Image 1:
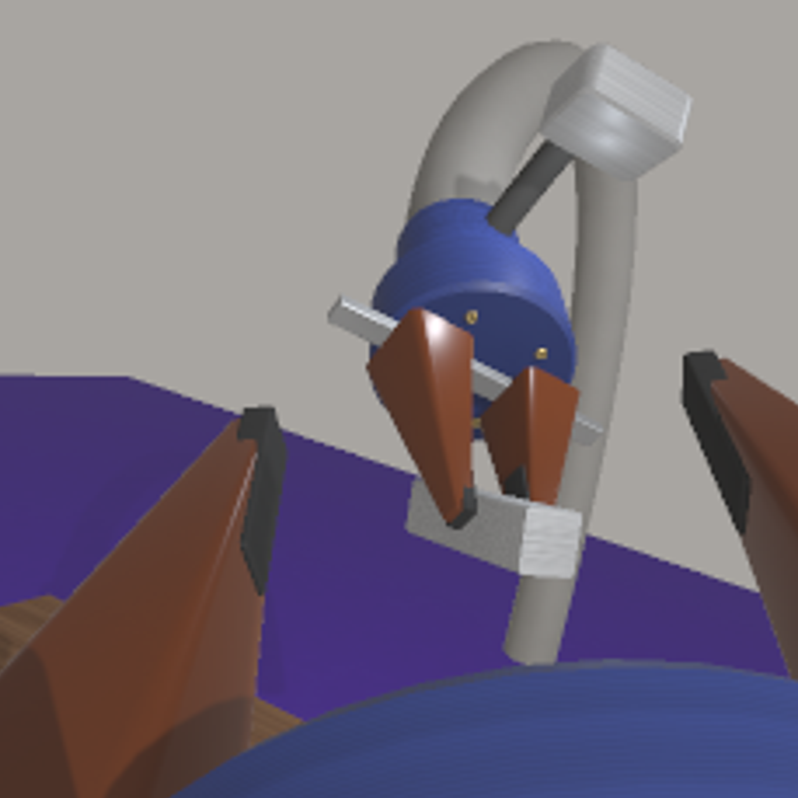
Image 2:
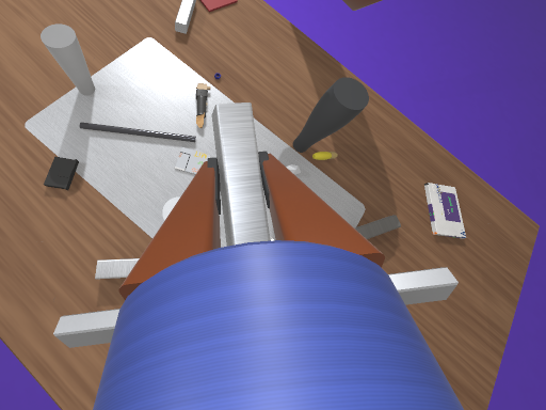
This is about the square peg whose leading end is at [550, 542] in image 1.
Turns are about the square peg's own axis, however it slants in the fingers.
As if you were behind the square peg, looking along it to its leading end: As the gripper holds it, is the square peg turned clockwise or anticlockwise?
clockwise

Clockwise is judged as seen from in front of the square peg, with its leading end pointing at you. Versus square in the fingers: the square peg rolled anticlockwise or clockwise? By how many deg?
anticlockwise, 14°

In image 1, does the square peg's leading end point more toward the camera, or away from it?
toward

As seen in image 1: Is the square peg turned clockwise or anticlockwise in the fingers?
anticlockwise
